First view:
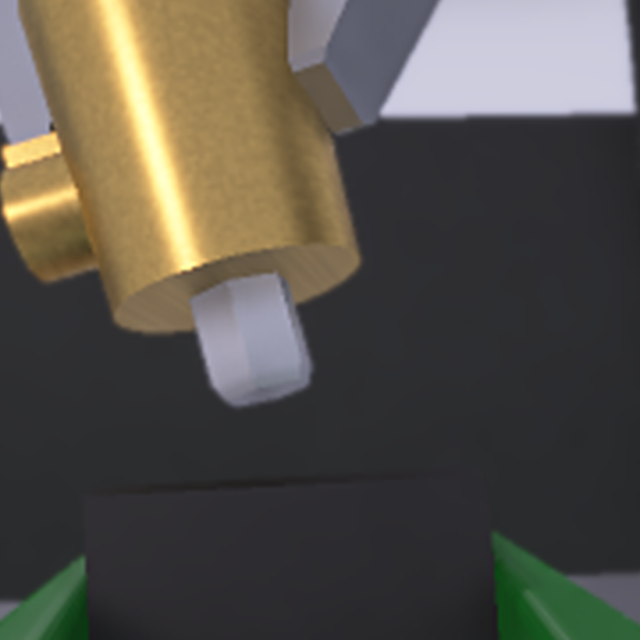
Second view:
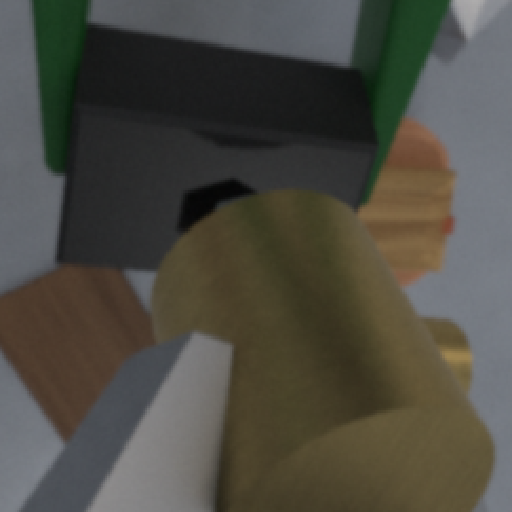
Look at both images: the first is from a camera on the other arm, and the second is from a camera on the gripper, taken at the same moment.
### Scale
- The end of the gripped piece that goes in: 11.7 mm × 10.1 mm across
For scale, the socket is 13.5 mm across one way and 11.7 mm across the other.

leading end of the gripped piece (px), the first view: [267, 393]
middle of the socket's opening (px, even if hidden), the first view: [278, 493]
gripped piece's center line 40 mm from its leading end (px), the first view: [172, 50]
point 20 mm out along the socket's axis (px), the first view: [269, 322]
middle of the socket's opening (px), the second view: [224, 216]
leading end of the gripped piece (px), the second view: [240, 221]
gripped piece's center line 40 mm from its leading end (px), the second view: [335, 461]
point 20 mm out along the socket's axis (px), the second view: [228, 314]
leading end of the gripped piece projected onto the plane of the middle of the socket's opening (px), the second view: [238, 175]
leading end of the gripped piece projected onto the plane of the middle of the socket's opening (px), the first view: [272, 485]
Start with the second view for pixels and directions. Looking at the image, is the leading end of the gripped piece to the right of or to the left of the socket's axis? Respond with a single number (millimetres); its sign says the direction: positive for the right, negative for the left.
2.1
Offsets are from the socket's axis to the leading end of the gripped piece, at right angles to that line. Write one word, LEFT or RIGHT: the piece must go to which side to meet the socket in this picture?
LEFT
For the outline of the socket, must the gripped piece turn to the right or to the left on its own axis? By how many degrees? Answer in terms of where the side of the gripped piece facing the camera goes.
left, 12°
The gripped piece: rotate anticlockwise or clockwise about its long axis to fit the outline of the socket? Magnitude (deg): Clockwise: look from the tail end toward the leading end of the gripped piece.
anticlockwise, 12°
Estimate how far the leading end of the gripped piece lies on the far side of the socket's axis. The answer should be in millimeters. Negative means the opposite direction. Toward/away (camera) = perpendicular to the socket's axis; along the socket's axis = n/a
-7.4
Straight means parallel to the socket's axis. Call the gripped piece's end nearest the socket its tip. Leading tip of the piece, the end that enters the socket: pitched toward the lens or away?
Toward the lens
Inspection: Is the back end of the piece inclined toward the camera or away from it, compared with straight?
The back end is inclined 2° away from the camera.
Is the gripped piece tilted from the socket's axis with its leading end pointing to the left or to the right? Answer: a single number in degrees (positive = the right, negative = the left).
-12
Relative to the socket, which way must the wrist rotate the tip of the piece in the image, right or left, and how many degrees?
Right, 12 degrees
